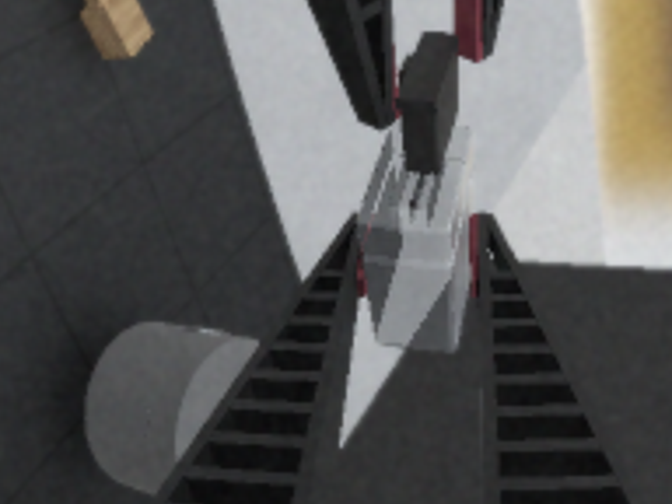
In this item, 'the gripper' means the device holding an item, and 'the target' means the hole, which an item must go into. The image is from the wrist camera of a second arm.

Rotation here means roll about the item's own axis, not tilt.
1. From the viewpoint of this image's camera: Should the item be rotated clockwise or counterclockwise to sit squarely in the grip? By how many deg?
29° clockwise

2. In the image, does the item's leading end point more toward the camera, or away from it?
away
